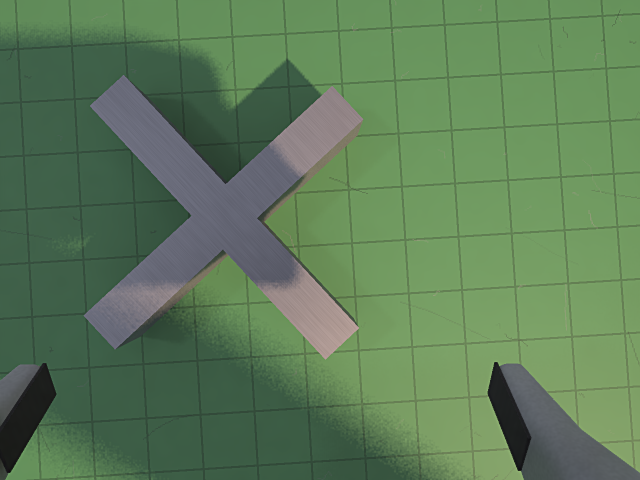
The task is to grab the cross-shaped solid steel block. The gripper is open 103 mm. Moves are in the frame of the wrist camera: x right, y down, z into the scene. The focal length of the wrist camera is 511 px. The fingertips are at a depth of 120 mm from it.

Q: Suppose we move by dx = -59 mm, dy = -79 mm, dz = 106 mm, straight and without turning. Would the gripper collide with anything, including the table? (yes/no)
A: yes

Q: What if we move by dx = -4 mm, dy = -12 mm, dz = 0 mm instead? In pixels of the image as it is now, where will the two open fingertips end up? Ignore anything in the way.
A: [34, 325] and [472, 324]

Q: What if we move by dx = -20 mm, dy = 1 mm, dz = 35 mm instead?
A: [45, 351] and [386, 351]

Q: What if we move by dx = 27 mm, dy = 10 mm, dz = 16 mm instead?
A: [183, 398] and [570, 397]

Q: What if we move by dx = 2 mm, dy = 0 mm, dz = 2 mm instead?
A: [65, 377] and [497, 377]
